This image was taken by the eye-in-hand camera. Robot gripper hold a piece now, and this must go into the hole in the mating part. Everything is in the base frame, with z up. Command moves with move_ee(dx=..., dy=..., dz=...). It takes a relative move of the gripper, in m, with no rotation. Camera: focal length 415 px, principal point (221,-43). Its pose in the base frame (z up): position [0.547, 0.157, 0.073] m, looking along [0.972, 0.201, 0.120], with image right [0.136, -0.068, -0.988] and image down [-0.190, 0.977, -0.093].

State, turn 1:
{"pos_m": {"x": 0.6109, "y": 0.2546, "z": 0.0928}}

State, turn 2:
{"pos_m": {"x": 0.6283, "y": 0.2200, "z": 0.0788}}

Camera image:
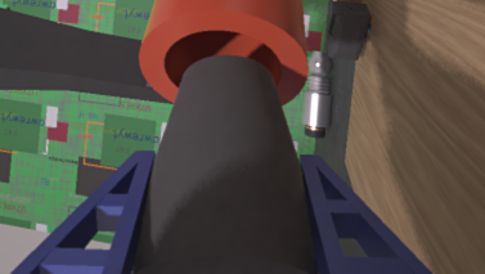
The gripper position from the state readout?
{"x": 0.6283, "y": 0.2200, "z": 0.0788}
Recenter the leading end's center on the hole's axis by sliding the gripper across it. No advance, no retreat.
move_ee(dx=0.0003, dy=0.0009, dz=0.0018)
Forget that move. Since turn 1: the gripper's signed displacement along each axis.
{"x": 0.0174, "y": -0.0346, "z": -0.0140}
